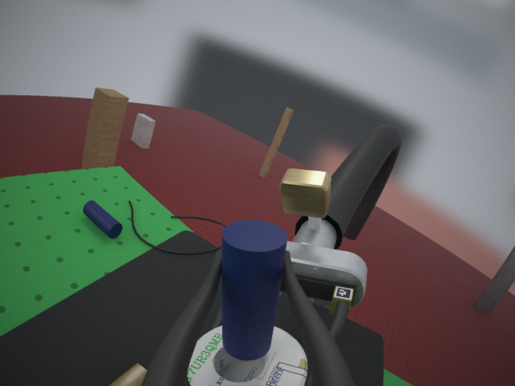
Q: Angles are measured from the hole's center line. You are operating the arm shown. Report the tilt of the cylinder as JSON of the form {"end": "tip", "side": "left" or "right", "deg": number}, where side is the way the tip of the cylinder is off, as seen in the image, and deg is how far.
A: {"end": "tip", "side": "left", "deg": 3.6}
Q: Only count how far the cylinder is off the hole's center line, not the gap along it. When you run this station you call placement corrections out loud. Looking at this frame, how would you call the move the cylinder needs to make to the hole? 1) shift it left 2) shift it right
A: 1
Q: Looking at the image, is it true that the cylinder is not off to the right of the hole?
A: No
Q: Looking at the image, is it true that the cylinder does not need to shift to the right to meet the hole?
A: Yes
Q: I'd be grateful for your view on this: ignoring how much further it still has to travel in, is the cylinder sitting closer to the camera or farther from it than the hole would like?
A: farther
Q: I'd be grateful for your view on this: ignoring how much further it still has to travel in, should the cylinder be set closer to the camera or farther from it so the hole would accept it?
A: closer
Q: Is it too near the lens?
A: No
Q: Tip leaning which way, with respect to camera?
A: Away from the camera.
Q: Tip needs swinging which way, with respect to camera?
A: Toward the camera.
